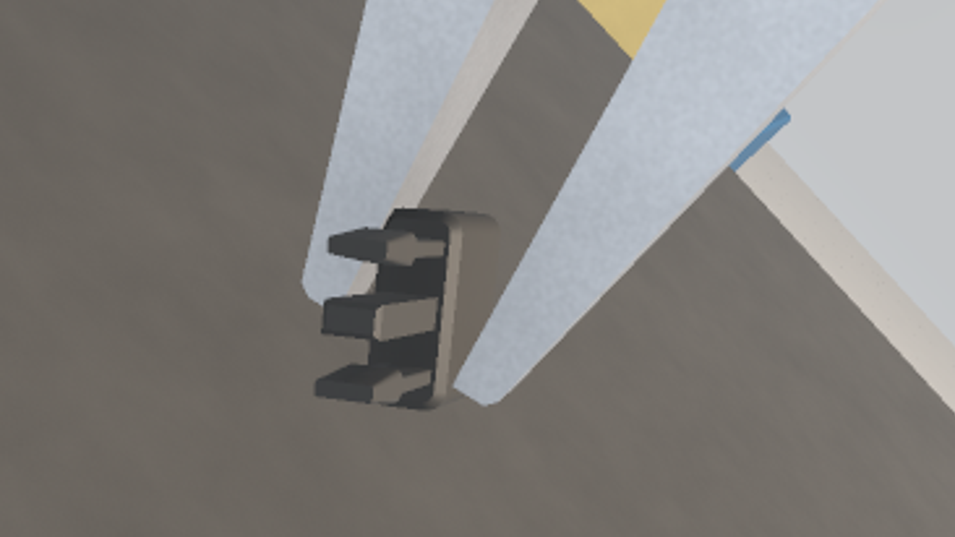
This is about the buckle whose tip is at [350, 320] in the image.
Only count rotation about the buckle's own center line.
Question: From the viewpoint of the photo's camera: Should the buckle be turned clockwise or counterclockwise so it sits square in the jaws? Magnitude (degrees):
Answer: Clockwise, 25°
